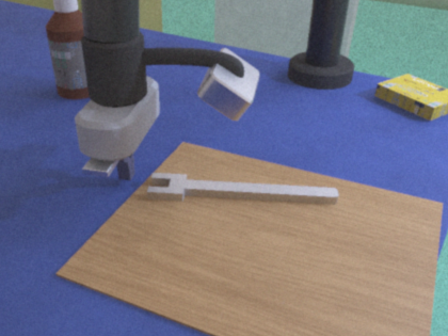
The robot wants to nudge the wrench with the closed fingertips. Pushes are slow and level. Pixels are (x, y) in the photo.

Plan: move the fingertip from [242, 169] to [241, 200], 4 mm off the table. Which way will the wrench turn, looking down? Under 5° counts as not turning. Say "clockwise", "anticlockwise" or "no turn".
clockwise
